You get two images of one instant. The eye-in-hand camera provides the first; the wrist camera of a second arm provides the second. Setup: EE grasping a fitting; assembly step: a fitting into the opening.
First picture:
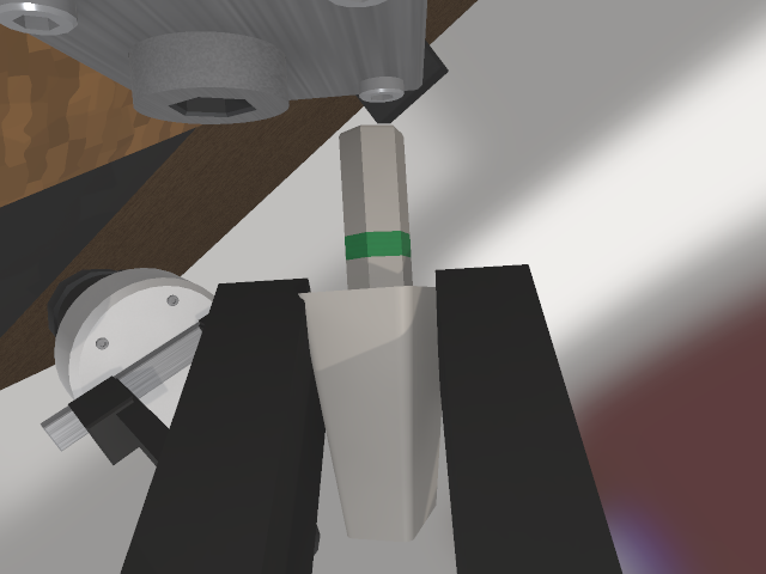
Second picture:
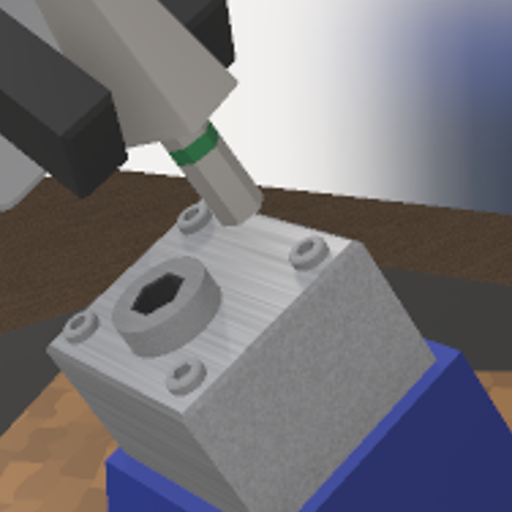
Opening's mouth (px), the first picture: (213, 107)
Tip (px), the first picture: (371, 133)
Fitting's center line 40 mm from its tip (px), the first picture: (392, 483)
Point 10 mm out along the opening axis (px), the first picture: (221, 201)
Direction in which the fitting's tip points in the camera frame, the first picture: [-0.06, -1.00, 0.03]
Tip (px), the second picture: (244, 211)
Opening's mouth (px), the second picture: (157, 293)
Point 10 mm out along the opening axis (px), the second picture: (121, 244)
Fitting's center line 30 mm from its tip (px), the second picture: (127, 52)
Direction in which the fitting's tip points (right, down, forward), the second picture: [0.56, 0.77, 0.30]
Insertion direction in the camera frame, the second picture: [0.51, 0.77, 0.39]
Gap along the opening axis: 3 mm
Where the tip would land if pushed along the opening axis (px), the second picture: (253, 226)
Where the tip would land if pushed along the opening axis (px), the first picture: (369, 107)
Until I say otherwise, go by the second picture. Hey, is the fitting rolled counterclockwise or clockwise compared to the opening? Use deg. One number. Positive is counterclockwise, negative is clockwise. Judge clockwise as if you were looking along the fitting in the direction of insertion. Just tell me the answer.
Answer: 15
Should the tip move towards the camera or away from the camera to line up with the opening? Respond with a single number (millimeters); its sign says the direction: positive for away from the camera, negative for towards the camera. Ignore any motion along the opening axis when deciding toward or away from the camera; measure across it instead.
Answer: 0
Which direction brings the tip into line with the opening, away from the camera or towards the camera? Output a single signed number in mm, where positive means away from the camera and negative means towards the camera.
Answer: 0
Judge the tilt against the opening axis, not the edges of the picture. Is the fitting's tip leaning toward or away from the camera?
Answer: It's leaning toward the camera.
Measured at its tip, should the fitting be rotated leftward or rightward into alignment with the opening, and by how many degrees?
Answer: Leftward, 2°
